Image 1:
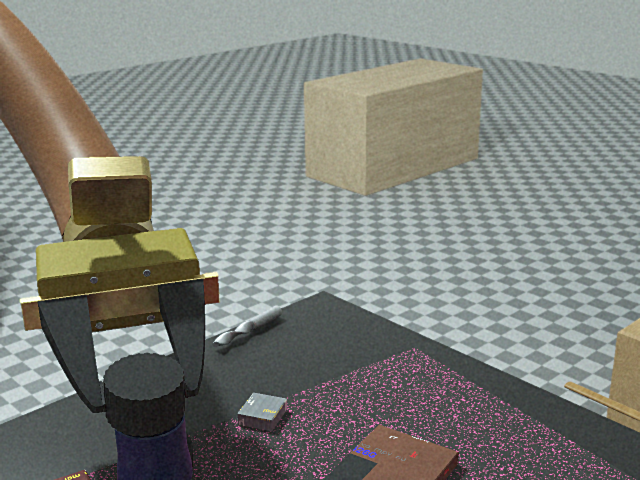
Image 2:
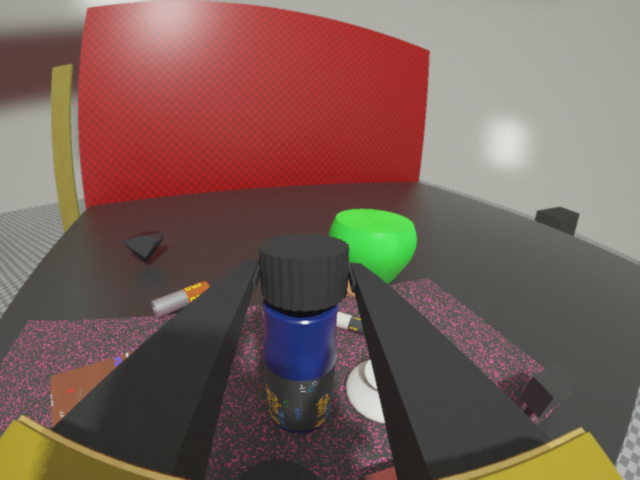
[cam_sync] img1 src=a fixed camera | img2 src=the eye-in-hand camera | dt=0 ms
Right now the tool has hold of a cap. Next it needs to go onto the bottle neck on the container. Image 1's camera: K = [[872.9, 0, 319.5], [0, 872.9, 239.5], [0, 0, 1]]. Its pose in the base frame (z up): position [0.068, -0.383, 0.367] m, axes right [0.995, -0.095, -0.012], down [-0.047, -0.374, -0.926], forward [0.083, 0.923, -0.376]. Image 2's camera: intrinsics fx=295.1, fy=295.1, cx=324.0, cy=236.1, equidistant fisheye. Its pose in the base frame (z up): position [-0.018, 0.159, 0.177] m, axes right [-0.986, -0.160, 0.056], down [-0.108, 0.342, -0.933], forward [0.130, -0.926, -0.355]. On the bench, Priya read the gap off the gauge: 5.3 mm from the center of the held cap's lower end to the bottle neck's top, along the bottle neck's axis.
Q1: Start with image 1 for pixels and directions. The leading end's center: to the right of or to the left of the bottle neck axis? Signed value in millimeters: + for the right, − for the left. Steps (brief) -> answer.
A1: Leading end at (145, 410), bottle neck at (149, 418)
Gap along the axis ≈ 5.3 mm
Pushed straight on, it lands at (146, 418)
Its miss has a component of 3.2 px to the left
Scale that way ≈ 1.85 px/mm
Offset = 3.2 / 1.85 = 1.7 mm
=> -1.7

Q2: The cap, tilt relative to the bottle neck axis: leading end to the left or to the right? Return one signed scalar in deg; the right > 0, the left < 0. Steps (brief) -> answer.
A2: Leading end at (145, 410)
20 mm back along its center line: (144, 381)
If it were straight, that would be at (142, 379)
The difference has a component of 1.7 px to the right
At about 1.89 px/mm, that's 1.7 / 1.89 = 0.9 mm
Its upper end leans asin(0.9 / 20) = 3° that way, so its leading end points to the left
=> -3

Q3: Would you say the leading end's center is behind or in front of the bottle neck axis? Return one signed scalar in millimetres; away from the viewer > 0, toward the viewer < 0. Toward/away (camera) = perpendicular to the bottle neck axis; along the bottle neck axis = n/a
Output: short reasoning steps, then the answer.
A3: Image 1: leading end at (145, 410), bottle neck at (149, 418)
Image 2: leading end at (304, 290), bottle neck at (300, 299)
Let g be the gap along the axis, d the offset away from image 1's camera, and s the offset to the right in image 1
s ≈ -1.8 mm
In image 1 it looks 4.3 mm out along the axis: 0.84 g + 0.54 d = 4.3
In image 2 it looks 4.5 mm out along the axis: 0.84 g - 0.55 d + 0.04 s = 4.5
Solving: g = 5.3 mm, d = -0.2 mm
=> -0.2

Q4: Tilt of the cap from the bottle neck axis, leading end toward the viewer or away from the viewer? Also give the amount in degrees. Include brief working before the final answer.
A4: If it were straight, the cap would be seen about 58° from end-on
It's seen about 52° from end-on
Its upper end leans 58 - 52 = 6° toward the viewer, so its leading end points away from the viewer
=> away, 6 degrees

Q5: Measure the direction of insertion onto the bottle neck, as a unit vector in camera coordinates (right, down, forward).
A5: [0.01, 0.93, 0.38]

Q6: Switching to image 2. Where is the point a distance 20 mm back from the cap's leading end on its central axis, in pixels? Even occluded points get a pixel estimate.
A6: (304, 252)

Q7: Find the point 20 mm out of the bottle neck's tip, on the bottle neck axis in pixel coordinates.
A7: (301, 264)

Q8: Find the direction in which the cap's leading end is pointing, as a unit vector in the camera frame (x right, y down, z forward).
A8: [-0.01, 0.97, 0.25]

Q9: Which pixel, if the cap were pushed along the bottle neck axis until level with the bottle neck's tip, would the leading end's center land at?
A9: (304, 299)

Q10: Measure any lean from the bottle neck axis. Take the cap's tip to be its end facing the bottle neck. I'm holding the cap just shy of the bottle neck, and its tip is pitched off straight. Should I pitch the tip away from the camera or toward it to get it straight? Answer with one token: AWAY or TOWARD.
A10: AWAY

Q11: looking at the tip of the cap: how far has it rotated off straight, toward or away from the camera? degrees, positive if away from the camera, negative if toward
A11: -6°
